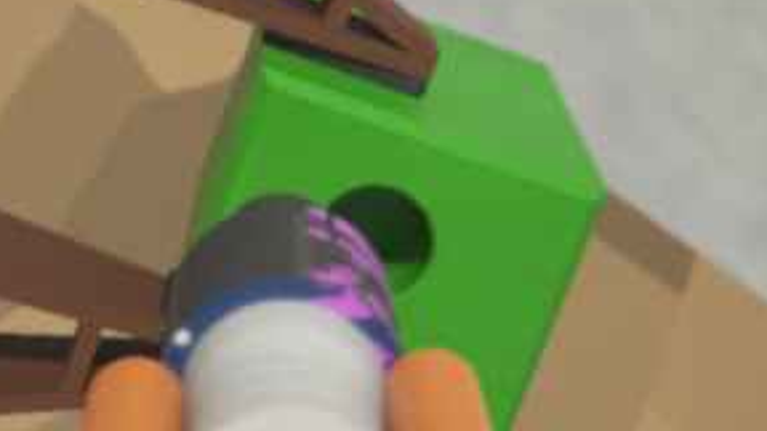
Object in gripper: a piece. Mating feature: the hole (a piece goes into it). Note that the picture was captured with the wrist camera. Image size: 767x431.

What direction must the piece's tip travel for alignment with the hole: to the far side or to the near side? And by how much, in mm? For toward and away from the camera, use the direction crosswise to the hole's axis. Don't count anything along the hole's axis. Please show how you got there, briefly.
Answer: Tip at (279, 251), hole at (374, 245)
Gap along the axis ≈ 23.1 mm
Pushed straight in, it lands at (285, 174)
Its miss has a component of 70.3 px to the near side
Scale that way ≈ 9.91 px/mm
Offset = 70.3 / 9.91 = 7.1 mm
Answer: far side, 7.1 mm
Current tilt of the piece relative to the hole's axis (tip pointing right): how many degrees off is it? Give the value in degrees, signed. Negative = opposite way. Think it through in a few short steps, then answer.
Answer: Tip at (279, 251)
30 mm back along its center line: (283, 391)
If it were straight, that would be at (268, 391)
The difference has a component of 14.6 px right
At about 14.37 px/mm, that's 14.6 / 14.37 = 1.0 mm
Its tail end leans asin(1.0 / 30) = 2° that way, so its tip points left
Answer: -2
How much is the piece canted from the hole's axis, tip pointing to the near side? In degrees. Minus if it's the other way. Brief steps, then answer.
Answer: Tip at (279, 251)
30 mm back along its center line: (283, 391)
If it were straight, that would be at (268, 391)
The difference has a component of 0.7 px to the far side
At about 13.64 px/mm, that's 0.7 / 13.64 = 0.1 mm
Its tail end leans asin(0.1 / 30) = 0° that way
Answer: 0
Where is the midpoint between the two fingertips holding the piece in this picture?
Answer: (284, 430)
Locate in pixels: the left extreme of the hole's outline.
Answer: (315, 245)
